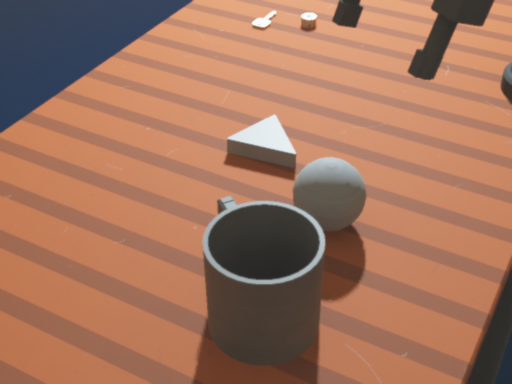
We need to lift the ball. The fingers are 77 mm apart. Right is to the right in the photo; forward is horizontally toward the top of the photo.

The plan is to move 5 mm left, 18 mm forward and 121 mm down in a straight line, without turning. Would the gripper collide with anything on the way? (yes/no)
no
